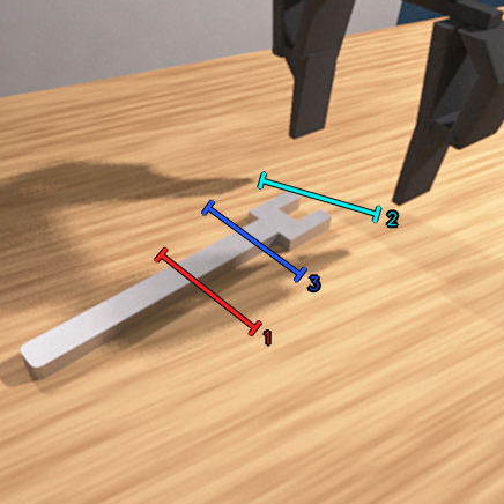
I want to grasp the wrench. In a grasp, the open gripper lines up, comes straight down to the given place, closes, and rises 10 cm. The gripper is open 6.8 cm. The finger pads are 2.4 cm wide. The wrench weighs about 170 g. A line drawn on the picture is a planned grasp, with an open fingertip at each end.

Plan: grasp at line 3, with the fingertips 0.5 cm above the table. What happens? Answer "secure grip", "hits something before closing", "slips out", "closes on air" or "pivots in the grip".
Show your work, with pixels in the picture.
Open fingertips: (208, 207) and (300, 274)
Way in: clear.
The fingers overlap it by 0.4 cm from their tips.
Width at the pads: 1.3 cm
Once gripped, the pads press on it head-on.
Weight: about 170 g
Center of mass: (204, 267), 3.5 cm horizontally from the middle of where it's gripped
The pads can hold that.
Answer: secure grip
